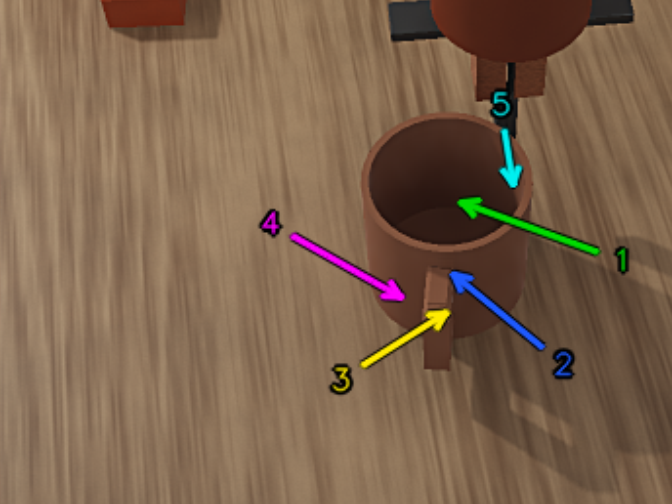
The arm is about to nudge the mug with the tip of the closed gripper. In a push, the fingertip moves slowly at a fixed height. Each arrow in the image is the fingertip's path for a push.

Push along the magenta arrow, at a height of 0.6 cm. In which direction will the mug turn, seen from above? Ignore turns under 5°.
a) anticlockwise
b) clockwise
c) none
a
